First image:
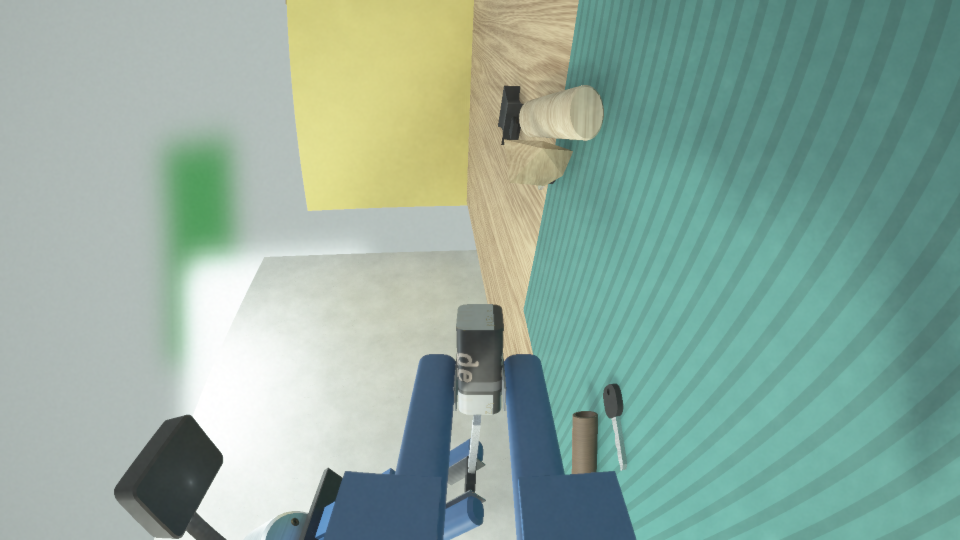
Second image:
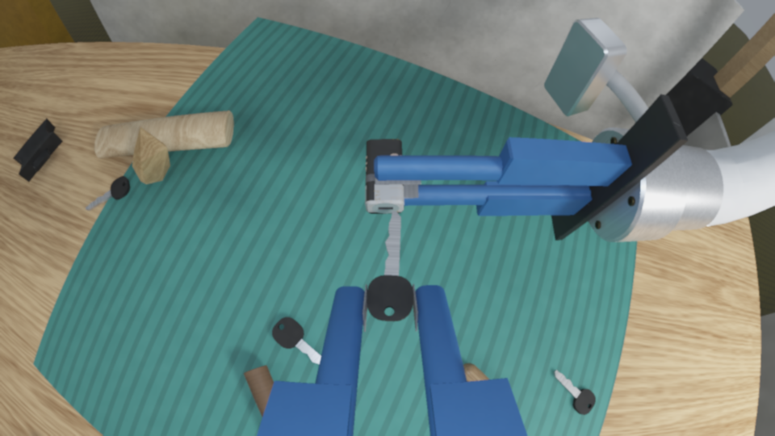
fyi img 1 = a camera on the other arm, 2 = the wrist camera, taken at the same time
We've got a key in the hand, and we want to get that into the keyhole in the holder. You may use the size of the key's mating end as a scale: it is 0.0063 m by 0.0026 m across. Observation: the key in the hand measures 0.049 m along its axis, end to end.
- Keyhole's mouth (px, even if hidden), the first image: [478, 401]
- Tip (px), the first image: [477, 412]
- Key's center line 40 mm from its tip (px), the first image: [469, 482]
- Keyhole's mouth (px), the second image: [385, 208]
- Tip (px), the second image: [394, 212]
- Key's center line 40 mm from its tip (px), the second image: [390, 299]
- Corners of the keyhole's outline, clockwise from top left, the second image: [378, 207], [393, 206], [393, 209], [378, 209]
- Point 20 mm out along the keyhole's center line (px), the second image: [386, 250]
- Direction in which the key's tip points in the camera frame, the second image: [0.05, -0.90, 0.43]
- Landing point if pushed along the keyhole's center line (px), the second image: [394, 208]
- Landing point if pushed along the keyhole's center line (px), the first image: [477, 408]
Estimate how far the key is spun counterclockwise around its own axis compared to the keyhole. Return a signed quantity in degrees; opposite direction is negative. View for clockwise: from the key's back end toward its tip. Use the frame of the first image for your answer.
0
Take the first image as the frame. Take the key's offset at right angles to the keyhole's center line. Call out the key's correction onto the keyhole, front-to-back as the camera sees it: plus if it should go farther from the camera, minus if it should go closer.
+3.8 mm
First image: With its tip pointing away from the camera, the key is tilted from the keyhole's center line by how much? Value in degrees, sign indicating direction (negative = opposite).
-3
